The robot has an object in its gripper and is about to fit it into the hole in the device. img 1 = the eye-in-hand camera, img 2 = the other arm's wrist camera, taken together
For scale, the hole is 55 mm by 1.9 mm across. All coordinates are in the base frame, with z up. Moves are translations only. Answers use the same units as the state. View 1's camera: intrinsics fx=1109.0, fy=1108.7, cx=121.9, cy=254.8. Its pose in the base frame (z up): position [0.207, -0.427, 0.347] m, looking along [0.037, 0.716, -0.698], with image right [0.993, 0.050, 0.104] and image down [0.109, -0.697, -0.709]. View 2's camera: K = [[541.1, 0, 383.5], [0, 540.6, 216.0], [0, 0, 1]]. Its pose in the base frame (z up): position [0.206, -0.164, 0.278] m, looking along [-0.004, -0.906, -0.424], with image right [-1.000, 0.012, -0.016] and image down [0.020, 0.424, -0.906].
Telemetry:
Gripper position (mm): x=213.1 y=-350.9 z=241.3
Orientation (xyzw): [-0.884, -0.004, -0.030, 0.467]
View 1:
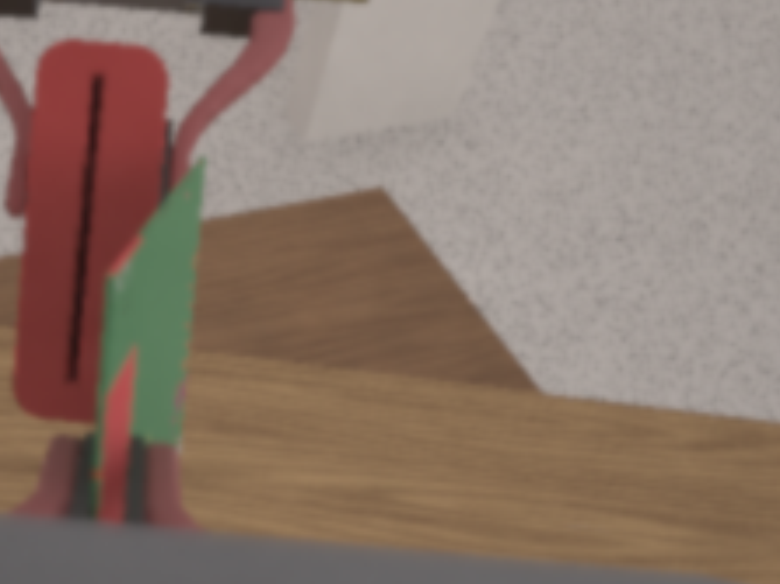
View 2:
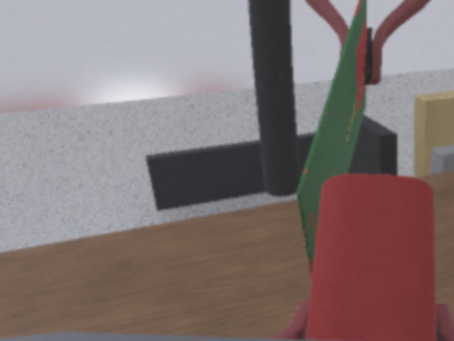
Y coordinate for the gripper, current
-350.9
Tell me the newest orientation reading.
[-0.884, -0.004, -0.030, 0.467]
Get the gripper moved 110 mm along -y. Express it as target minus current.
x=0.0 y=-110.0 z=0.0
